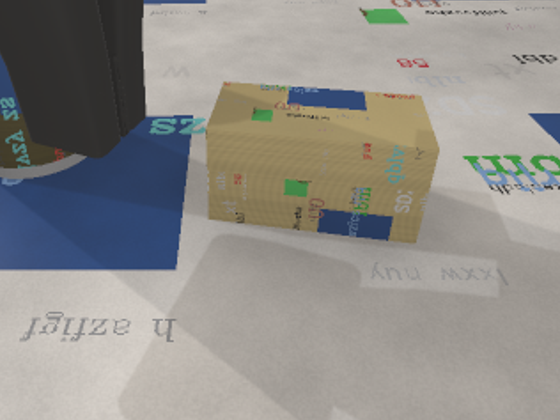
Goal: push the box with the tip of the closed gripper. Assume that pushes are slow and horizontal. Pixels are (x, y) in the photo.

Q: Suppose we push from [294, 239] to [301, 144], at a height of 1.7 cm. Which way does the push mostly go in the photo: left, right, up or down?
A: up

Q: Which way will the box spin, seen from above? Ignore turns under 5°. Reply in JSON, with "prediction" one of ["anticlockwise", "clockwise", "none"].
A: {"prediction": "clockwise"}
